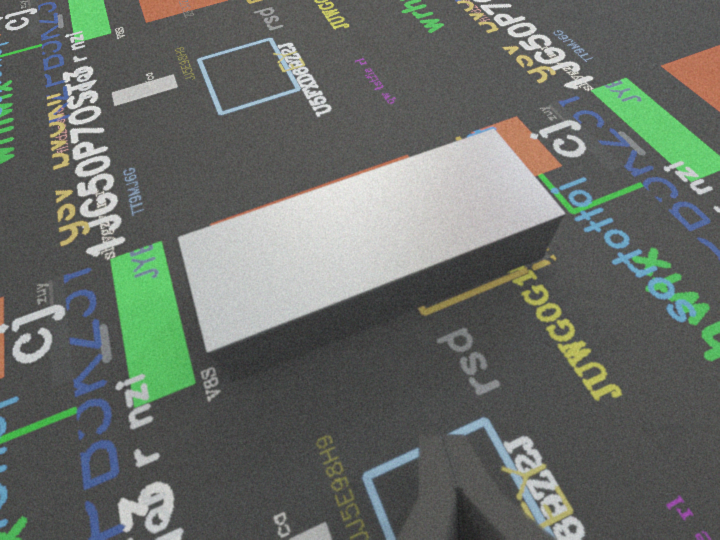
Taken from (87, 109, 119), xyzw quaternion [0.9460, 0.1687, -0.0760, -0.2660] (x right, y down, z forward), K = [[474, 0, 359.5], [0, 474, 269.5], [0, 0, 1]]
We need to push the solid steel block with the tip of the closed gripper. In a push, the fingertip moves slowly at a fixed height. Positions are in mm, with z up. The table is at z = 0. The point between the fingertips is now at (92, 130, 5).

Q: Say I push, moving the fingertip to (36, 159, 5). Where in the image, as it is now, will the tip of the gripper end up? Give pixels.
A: (275, 290)

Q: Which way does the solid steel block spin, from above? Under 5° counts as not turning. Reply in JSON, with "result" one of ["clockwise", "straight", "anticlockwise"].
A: {"result": "clockwise"}
